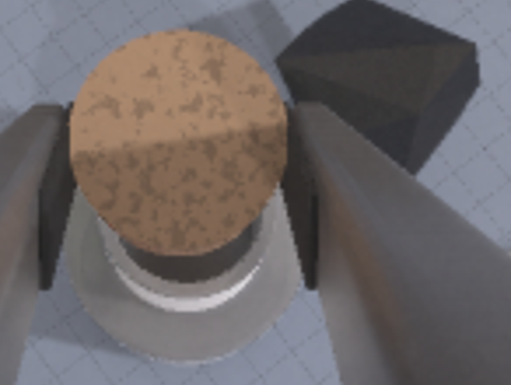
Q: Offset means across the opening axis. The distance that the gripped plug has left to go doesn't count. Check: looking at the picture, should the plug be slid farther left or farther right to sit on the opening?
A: Farther right
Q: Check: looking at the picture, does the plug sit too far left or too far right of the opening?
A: Too far left
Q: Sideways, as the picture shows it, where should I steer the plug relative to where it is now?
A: Further right
